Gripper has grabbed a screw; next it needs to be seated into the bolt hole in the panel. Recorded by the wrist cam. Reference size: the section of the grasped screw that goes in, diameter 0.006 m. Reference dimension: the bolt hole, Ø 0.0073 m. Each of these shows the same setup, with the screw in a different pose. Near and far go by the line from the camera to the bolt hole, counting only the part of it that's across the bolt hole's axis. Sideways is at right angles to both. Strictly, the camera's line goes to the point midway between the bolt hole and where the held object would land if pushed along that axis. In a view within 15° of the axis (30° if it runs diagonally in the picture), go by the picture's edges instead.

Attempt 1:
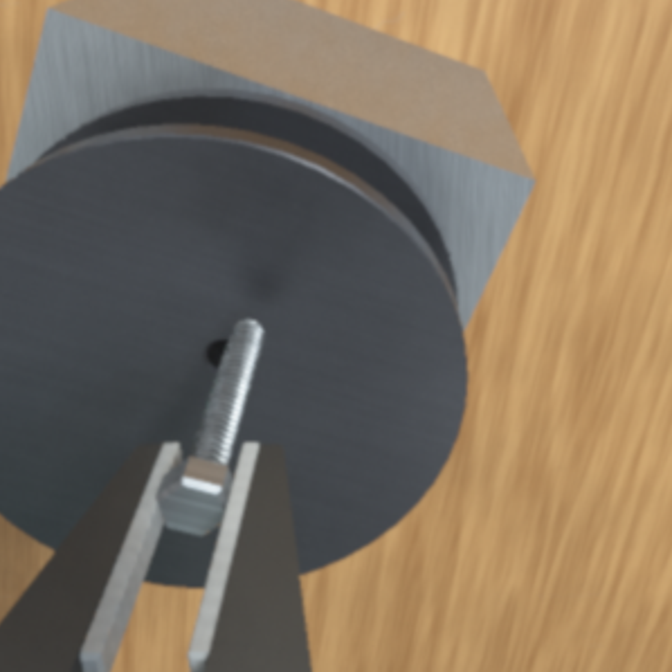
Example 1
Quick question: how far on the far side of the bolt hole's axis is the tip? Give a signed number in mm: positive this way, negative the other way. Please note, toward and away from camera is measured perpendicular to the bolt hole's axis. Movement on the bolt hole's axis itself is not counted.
-12.7

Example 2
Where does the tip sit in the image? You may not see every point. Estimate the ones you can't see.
(248, 332)

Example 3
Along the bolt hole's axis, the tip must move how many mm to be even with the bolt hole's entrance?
7.0 mm

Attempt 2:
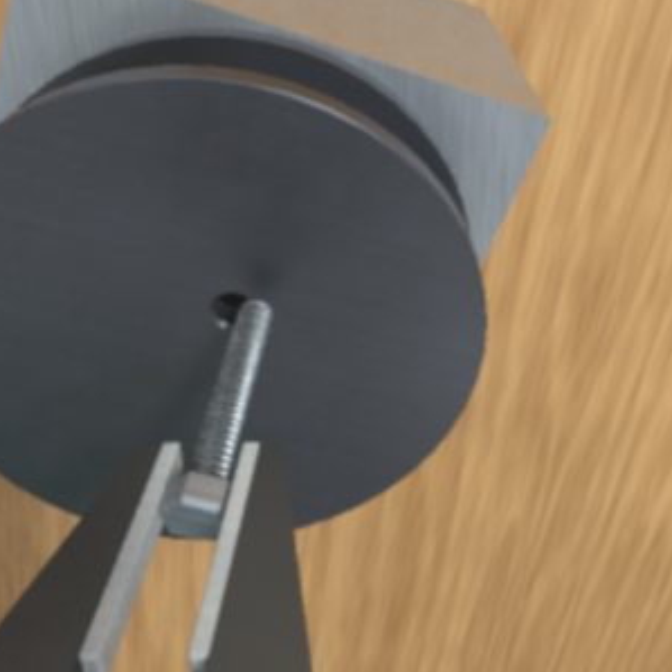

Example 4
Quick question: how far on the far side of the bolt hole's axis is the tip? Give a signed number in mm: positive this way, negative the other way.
-4.7

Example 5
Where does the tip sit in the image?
(257, 311)

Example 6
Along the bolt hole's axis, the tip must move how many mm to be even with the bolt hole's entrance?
4.5 mm

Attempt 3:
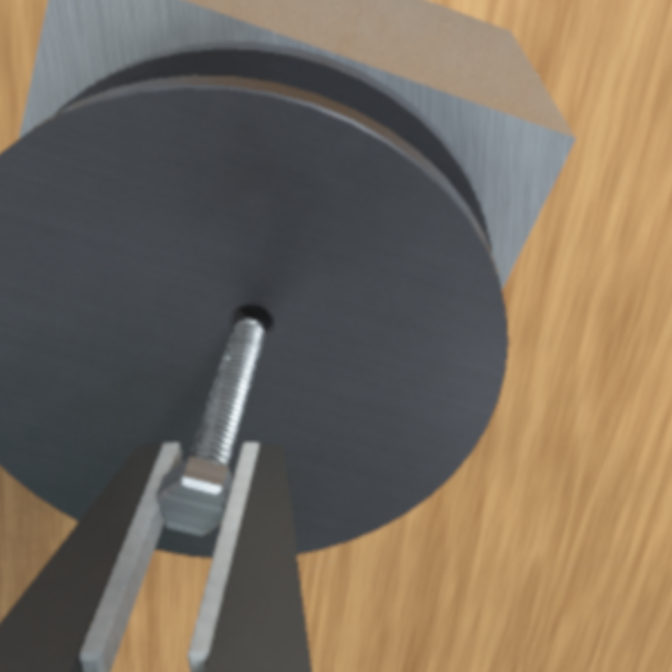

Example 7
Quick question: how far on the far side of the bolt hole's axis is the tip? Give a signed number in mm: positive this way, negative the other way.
0.0

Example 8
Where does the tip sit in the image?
(248, 332)

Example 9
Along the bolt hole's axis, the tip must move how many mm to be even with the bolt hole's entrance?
2.7 mm

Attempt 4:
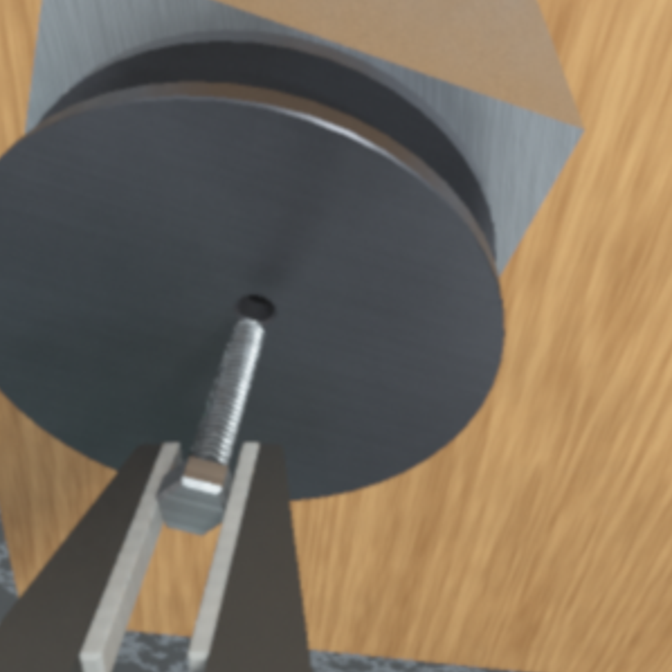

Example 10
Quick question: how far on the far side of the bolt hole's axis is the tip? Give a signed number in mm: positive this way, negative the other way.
-1.7

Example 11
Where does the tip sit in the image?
(248, 332)

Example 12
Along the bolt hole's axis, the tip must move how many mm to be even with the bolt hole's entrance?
6.9 mm

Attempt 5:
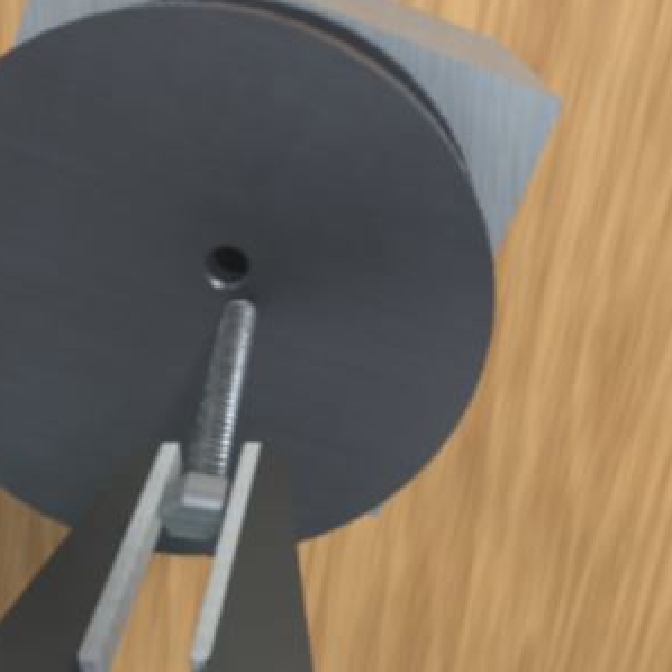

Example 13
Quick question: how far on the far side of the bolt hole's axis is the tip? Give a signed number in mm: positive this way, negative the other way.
6.3

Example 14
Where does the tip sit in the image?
(240, 311)

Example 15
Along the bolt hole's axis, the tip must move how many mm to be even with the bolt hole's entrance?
1.0 mm

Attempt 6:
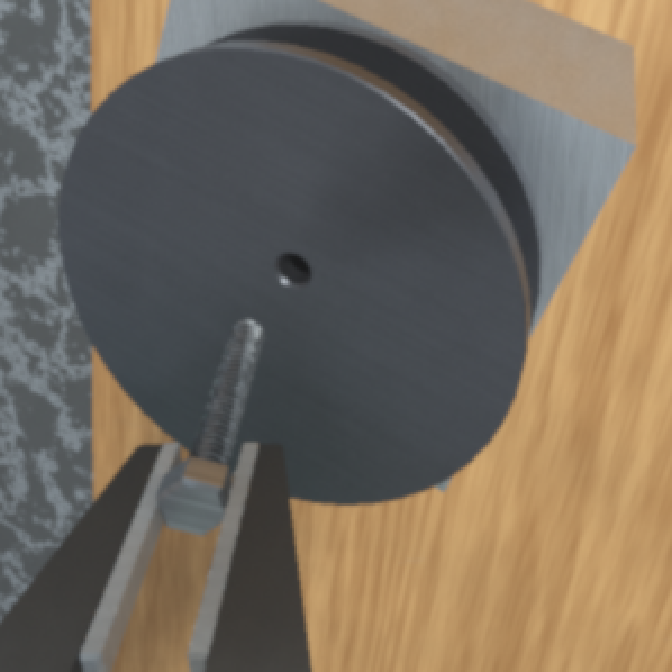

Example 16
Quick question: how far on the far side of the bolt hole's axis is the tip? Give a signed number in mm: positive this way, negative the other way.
1.7

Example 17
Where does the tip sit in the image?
(248, 332)

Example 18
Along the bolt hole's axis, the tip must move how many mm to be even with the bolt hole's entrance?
18.6 mm

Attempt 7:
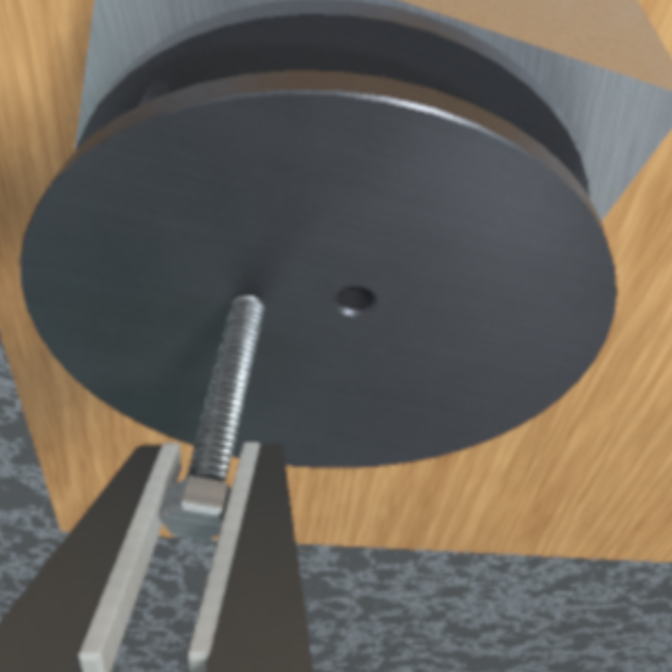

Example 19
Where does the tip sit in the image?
(248, 305)

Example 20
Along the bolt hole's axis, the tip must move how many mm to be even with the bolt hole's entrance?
1.5 mm

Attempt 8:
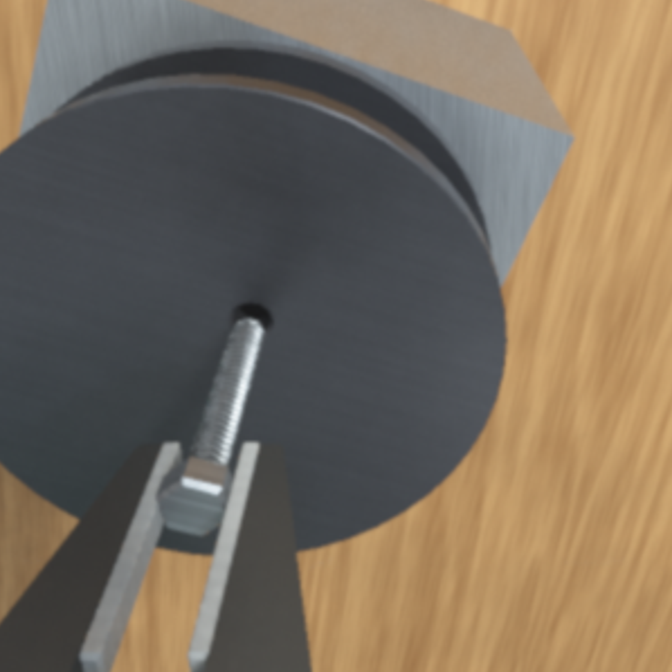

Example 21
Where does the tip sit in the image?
(248, 331)

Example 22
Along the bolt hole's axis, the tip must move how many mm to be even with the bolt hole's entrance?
3.2 mm
